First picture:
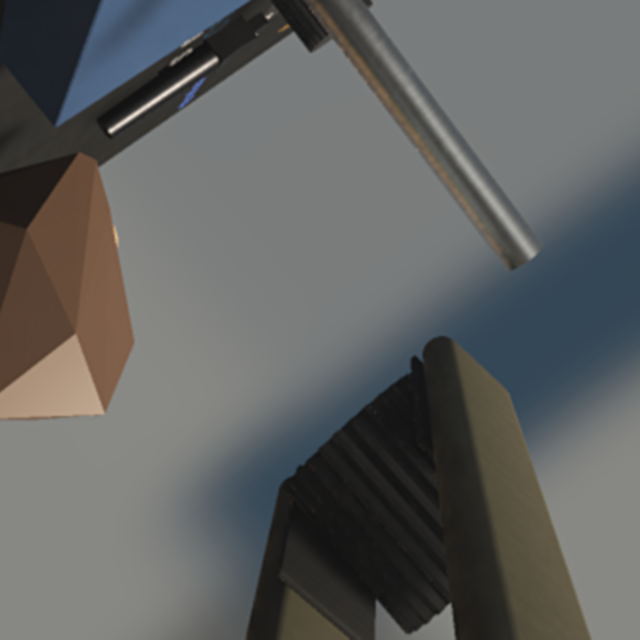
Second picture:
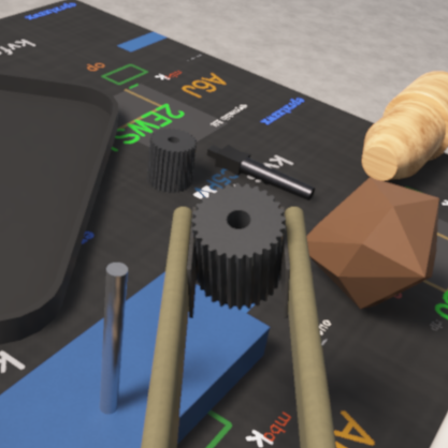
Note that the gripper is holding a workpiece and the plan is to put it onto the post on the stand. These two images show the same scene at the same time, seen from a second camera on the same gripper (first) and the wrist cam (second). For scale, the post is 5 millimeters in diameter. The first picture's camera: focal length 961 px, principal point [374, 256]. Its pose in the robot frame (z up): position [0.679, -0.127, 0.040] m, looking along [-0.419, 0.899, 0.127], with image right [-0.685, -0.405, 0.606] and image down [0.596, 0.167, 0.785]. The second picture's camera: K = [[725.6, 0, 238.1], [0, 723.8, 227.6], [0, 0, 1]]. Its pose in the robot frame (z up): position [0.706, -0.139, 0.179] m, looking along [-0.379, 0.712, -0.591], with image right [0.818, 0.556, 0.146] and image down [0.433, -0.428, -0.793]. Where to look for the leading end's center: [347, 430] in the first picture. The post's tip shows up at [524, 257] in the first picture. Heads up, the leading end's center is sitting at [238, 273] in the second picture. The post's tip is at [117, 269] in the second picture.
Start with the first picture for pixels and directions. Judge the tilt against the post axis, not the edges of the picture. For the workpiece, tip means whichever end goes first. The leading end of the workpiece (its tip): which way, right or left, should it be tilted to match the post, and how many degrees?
Right, 5°

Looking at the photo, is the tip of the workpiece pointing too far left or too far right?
It's pointing too far left.

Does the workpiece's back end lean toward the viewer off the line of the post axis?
Yes

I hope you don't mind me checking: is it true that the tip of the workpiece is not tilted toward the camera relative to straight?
Yes

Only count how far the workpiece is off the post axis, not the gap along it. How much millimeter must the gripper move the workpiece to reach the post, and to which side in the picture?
28.4 mm to the right

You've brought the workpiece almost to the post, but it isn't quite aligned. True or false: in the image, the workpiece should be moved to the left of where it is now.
False

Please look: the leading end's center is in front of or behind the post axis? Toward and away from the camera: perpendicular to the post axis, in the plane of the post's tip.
Behind

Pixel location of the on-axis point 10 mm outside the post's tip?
[575, 325]

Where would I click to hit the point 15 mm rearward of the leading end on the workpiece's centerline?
[434, 529]

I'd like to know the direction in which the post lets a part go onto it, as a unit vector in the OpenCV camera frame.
[-0.61, -0.79, -0.13]

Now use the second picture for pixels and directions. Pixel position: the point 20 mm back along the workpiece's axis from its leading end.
[238, 222]

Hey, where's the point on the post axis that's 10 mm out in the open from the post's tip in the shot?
[119, 236]

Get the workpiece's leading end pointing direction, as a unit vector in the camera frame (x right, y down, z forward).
[0.00, 0.59, 0.81]

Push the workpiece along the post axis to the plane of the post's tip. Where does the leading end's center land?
[236, 286]

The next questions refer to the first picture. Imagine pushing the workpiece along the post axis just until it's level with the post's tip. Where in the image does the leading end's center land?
[325, 403]

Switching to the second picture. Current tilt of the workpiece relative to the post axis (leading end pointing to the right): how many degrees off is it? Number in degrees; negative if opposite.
8
